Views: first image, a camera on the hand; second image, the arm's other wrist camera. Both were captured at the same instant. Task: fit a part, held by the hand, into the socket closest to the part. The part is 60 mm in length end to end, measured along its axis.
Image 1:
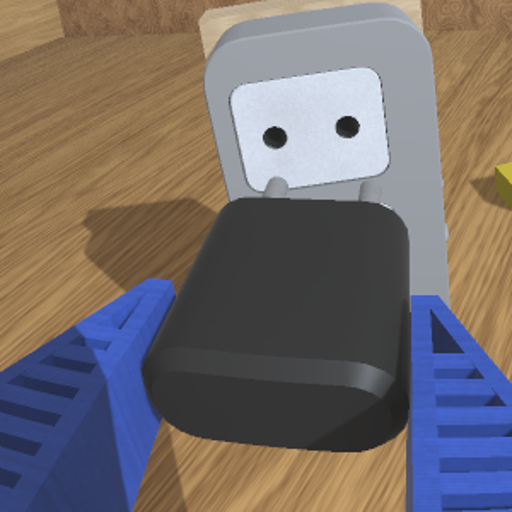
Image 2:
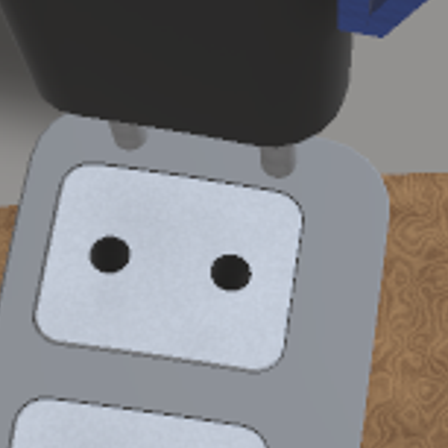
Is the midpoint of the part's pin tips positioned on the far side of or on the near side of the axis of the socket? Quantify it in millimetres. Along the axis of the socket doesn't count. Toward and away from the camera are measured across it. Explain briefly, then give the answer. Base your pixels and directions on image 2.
Image 2: tip at [204, 150], socket at [170, 263]
Image 1: tip at [324, 186], socket at [311, 132]
Let g be the gap along the axis, d the offset away from image 2's camera, and s the offset to the right in image 2
s ≈ 2.2 mm
In image 2 it looks 14.9 mm out along the axis: 0.36 g + 0.93 d - 0.02 s = 14.9
In image 1 it looks 11.1 mm out along the axis: 0.39 g - 0.92 d - 0.1 s = 11.1
Solving: g = 35.0 mm, d = 2.5 mm
Final answer: 2.5 mm to the far side

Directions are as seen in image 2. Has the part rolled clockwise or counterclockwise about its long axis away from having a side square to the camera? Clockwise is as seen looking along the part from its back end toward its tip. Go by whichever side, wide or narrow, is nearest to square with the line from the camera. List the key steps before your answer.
Across its tip, its midline runs from [116, 135] to [295, 168]
Square to the camera, that would run from [112, 168] to [296, 134]
So it's rolled about 25° clockwise
Final answer: clockwise

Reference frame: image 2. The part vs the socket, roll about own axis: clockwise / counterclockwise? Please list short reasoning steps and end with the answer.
Across its tip, its midline runs from [116, 135] to [295, 168]
Matched to the socket, that would run from [113, 143] to [297, 159]
So it's rolled about 7° clockwise
Final answer: clockwise

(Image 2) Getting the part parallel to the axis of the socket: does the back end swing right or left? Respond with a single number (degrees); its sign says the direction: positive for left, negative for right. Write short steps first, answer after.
Tip at [204, 150]
20 mm back along its center line: [188, 64]
If it were straight, that would be at [219, 69]
The difference has a component of 31.5 px left
At about 9.38 px/mm, that's 31.5 / 9.38 = 3.4 mm
Its back end leans asin(3.4 / 20) = 10° that way, so its tip points right
Final answer: -10
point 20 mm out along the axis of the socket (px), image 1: [313, 166]
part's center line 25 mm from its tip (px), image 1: [306, 257]
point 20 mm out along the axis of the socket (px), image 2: [177, 212]
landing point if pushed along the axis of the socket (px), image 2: [186, 250]
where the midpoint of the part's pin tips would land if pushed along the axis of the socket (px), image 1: [317, 122]

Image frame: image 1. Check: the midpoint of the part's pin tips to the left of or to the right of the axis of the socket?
right

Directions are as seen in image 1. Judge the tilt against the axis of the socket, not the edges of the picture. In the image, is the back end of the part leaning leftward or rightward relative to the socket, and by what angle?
Leftward, 10°

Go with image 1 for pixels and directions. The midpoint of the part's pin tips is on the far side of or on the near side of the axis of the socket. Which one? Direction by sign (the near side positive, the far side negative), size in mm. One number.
+2.7
